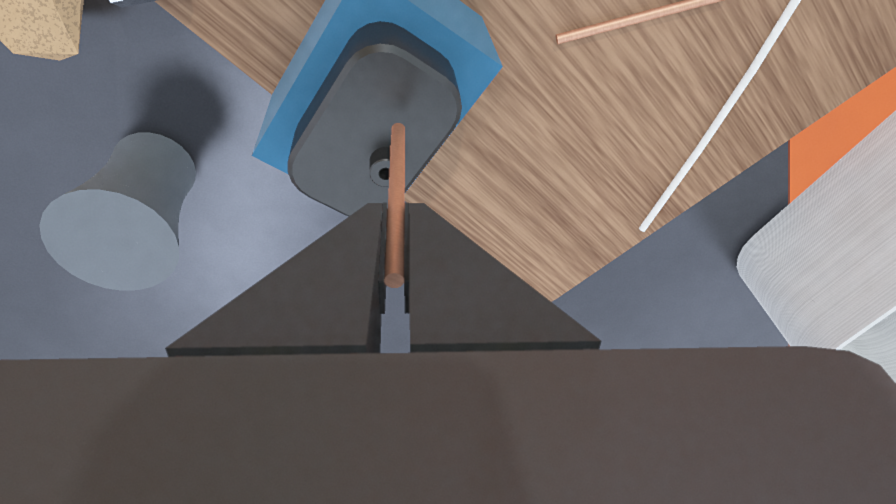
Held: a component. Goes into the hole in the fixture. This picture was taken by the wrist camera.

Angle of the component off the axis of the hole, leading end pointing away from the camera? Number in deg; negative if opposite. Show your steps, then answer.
Leading end at (398, 129)
50 mm back along its center line: (395, 225)
If it were straight, that would be at (403, 229)
The difference has a component of 4.4 px closer to the camera
At about 3.5 px/mm, that's 4.4 / 3.5 = 1.3 mm
Its back end leans asin(1.3 / 50) = 1° that way, so its leading end points farther from the camera
Answer: 1
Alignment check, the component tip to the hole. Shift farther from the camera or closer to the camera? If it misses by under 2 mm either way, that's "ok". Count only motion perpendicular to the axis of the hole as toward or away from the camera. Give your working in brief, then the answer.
Leading end at (398, 129), hole at (385, 173)
Gap along the axis ≈ 0.5 mm
Pushed straight in, it lands at (398, 128)
Its miss has a component of 45.3 px closer to the camera
Scale that way ≈ 2.9 px/mm
Offset = 45.3 / 2.9 = 15.6 mm
Answer: Farther
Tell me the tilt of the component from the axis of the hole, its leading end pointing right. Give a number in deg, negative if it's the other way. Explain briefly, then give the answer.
Leading end at (398, 129)
50 mm back along its center line: (395, 225)
If it were straight, that would be at (403, 229)
The difference has a component of 7.6 px left
At about 4.36 px/mm, that's 7.6 / 4.36 = 1.7 mm
Its back end leans asin(1.7 / 50) = 2° that way, so its leading end points right
Answer: 2
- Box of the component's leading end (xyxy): [391, 122, 405, 135]
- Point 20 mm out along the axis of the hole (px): (386, 210)
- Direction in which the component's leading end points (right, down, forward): [-0.05, -0.60, 0.80]
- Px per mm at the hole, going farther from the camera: 2.8
